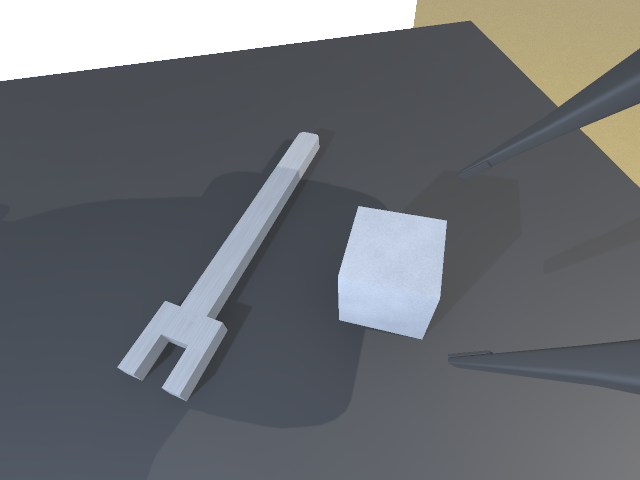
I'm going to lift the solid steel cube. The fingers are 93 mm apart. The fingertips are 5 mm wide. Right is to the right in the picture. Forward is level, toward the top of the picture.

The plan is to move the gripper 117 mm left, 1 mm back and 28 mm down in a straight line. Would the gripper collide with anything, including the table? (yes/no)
no
